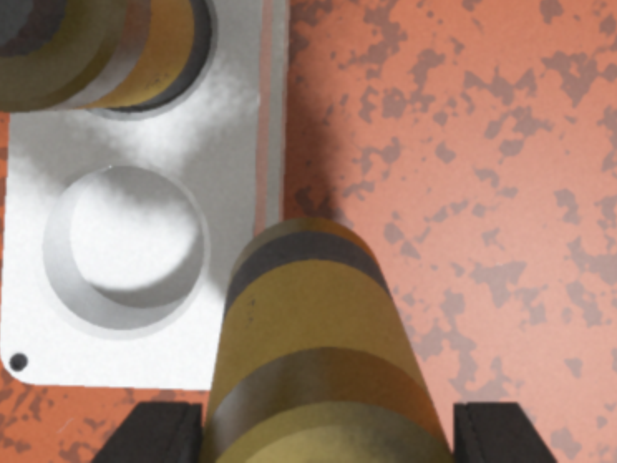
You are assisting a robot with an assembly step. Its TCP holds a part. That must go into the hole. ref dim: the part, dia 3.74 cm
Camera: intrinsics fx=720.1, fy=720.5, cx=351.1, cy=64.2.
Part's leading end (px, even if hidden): [306, 290]
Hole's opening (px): [120, 249]
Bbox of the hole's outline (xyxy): [38, 167, 202, 332]
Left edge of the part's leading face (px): [236, 293]
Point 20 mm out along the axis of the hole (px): [90, 269]
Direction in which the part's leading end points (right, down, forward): [-0.10, -0.09, 0.99]
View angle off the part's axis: 22.8°
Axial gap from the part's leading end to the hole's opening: 6 mm
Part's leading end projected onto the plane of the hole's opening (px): [307, 283]
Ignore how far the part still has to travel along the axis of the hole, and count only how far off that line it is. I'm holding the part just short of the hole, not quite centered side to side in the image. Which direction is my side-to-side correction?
Leftward.
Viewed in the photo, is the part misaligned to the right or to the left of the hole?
Right
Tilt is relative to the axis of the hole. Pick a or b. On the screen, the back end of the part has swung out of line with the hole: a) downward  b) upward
a
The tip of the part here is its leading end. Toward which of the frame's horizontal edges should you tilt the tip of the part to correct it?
Toward the bottom edge
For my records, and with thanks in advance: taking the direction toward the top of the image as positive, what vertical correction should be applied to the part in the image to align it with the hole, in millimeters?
+8 mm
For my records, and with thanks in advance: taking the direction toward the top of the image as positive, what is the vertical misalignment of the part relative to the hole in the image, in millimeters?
-8 mm
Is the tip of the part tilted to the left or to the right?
The tip is tilted to the left.
